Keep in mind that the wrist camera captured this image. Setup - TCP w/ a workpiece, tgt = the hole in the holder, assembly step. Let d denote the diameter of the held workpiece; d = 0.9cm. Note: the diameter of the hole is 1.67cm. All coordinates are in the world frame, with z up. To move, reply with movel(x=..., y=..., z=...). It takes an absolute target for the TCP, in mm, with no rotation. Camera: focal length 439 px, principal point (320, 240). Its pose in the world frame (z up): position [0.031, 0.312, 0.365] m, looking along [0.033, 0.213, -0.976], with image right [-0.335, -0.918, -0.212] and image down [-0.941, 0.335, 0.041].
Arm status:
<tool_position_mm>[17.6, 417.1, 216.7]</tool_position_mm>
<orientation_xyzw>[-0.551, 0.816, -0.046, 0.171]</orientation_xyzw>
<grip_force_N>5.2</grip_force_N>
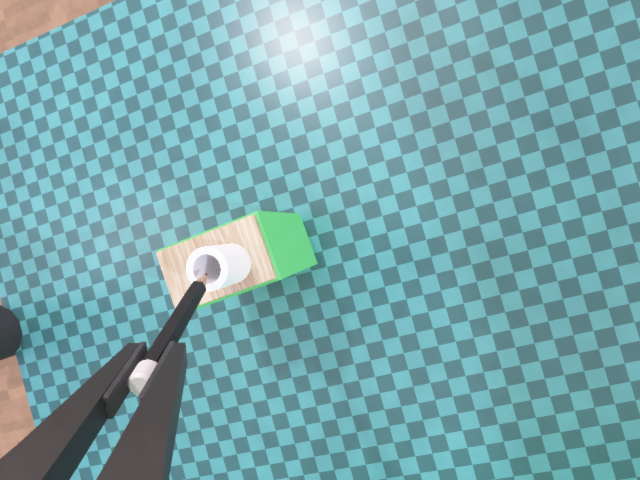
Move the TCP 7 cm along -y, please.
movel(x=17.6, y=347.1, z=216.7)

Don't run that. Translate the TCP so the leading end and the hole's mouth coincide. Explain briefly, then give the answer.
Now at [17.6, 417.1, 216.7]
Move by [2.3, -0.8, -0.3]
x: 17.6 + 2.3 = 19.9
y: 417.1 - 0.8 = 416.3
z: 216.7 - 0.3 = 216.4
=> movel(x=19.9, y=416.3, z=216.4)
